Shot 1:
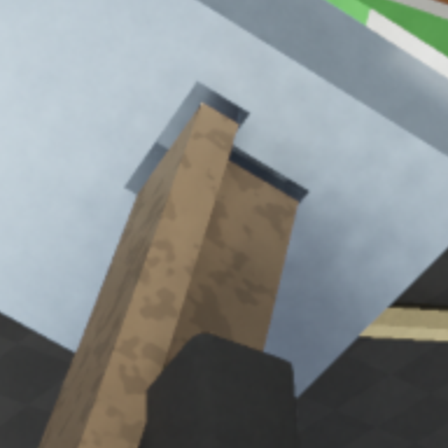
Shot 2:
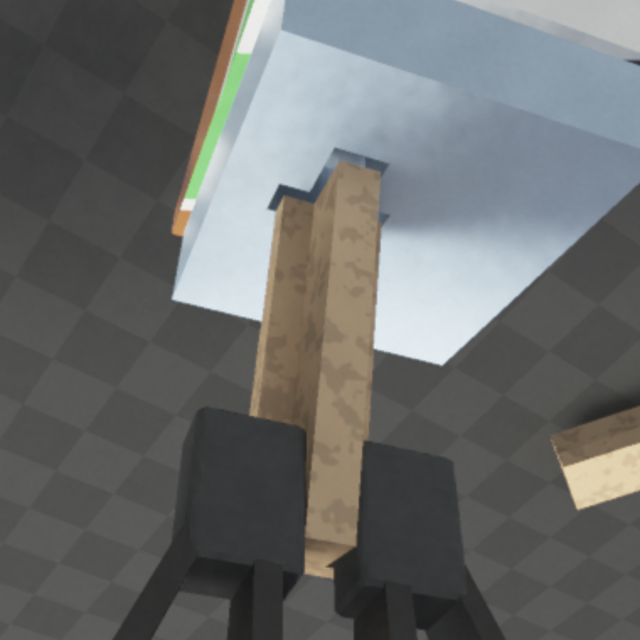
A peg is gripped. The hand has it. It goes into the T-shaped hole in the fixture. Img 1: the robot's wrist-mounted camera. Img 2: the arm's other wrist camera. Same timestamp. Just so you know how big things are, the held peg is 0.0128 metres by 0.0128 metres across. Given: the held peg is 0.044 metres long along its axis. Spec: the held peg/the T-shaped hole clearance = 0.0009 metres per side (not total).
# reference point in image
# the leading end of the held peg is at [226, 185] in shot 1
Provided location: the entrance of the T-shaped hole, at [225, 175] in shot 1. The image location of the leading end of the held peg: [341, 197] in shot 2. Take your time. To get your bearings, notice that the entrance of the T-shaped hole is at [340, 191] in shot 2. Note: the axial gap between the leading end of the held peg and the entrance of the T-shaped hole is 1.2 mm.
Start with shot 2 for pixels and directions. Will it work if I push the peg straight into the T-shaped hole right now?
Yes. It's lined up and straight, so push it straight in.

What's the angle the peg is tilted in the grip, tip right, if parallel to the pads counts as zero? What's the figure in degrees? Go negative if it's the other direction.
0
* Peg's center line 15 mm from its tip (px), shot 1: [195, 288]
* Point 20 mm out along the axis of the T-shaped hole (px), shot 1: [182, 315]
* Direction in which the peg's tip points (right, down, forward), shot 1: [0.22, -0.68, 0.70]
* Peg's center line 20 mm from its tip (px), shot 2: [328, 344]
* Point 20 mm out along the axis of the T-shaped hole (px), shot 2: [327, 336]
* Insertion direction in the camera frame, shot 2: [0.08, -0.90, 0.43]
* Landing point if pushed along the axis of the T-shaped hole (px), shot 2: [341, 190]
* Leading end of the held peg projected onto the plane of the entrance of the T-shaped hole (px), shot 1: [228, 178]
